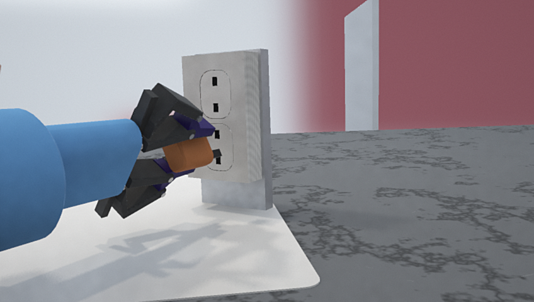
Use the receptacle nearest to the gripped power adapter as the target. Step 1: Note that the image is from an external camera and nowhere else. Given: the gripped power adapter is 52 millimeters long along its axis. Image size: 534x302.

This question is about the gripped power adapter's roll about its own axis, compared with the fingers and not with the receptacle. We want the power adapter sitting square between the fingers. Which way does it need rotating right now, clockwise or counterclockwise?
It needs rotating counterclockwise, by 31°.
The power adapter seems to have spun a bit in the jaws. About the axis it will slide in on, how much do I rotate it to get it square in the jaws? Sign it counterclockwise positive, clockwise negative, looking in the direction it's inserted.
31°
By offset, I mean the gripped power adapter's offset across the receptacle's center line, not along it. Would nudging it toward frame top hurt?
Yes
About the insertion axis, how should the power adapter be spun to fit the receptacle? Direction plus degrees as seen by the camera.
CW 25°
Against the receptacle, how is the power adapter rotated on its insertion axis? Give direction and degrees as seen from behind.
Anticlockwise 25°
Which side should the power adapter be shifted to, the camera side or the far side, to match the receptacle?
The far side, 5 mm.
